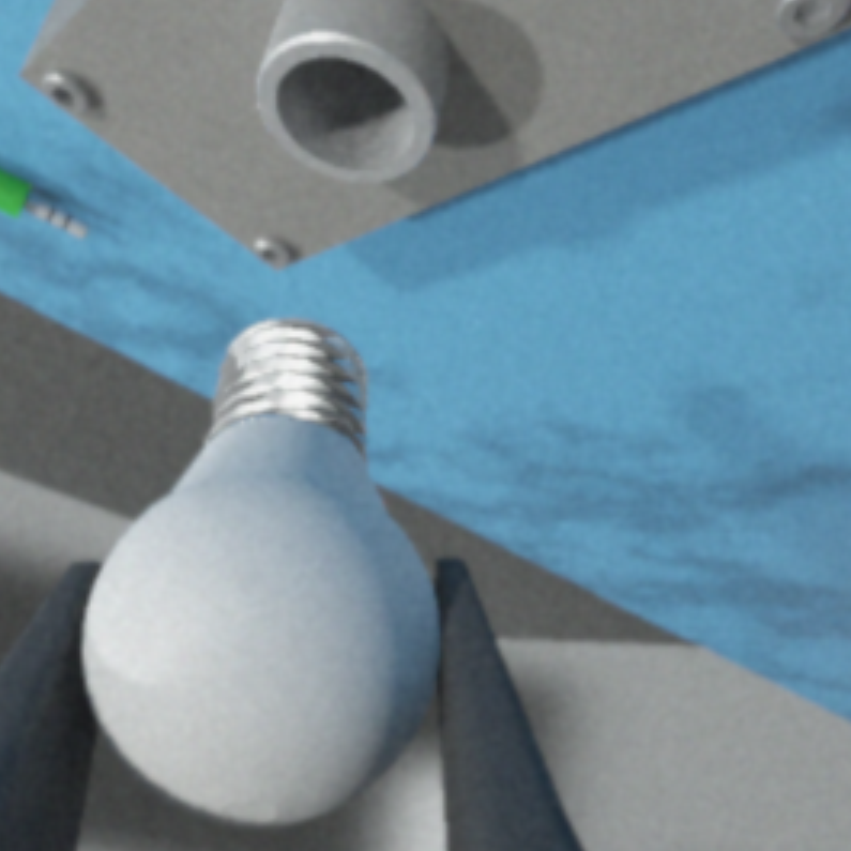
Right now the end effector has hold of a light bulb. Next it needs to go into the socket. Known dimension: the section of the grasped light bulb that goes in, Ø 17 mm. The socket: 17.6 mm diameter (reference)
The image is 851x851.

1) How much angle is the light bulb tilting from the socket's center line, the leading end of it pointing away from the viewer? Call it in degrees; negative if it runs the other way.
+27
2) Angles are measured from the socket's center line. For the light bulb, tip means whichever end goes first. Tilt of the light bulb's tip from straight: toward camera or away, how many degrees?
Away, 27°
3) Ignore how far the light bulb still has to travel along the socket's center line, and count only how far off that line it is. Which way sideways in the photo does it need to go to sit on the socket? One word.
left
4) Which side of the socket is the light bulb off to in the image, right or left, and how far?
Right, 2.6 mm
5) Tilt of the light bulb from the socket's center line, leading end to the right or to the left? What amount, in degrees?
5 degrees left
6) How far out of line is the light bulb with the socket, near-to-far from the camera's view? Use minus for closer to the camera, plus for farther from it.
+4.0 mm
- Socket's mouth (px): (344, 118)
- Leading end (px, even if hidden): (295, 375)
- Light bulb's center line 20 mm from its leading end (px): (282, 503)
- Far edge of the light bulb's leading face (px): (284, 424)
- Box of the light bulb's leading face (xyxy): [228, 319, 361, 425]
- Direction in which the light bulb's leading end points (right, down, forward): [-0.01, -0.73, 0.69]
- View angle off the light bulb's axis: 38 degrees
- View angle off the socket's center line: 47 degrees
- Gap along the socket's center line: 33.7 mm
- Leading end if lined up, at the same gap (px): (277, 353)
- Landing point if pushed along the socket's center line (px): (358, 147)
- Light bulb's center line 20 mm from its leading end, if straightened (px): (250, 539)
